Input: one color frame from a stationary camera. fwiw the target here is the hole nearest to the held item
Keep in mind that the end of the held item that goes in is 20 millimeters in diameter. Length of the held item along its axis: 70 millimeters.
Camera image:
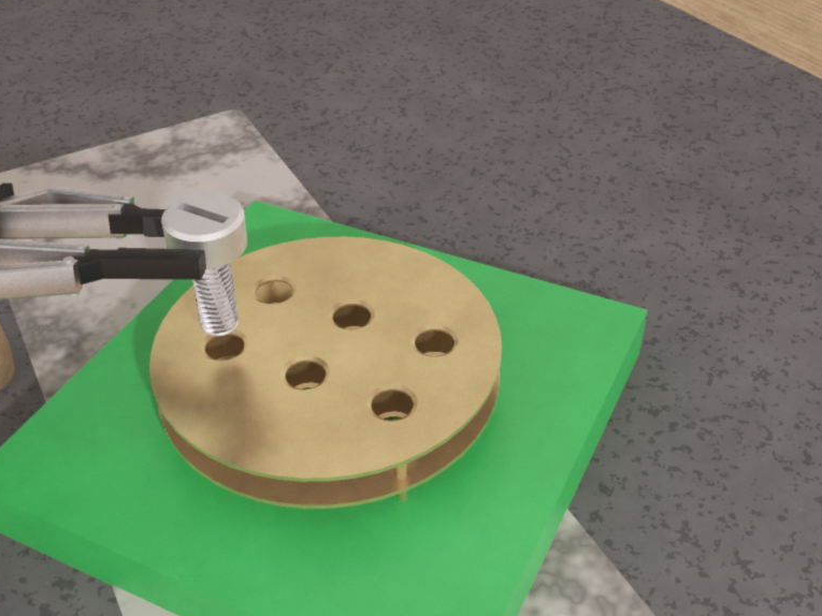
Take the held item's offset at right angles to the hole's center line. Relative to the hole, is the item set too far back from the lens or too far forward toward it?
Too far forward toward the lens, 5 mm.

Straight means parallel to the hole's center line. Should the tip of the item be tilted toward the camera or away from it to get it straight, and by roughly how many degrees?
Toward the camera, 2°

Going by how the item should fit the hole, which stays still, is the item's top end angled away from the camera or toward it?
The top end is angled 2 degrees toward the camera.

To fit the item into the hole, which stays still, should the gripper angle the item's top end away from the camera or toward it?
Angle the top end 2 degrees away from the camera.

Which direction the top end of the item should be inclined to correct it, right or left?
It should be inclined to the left.
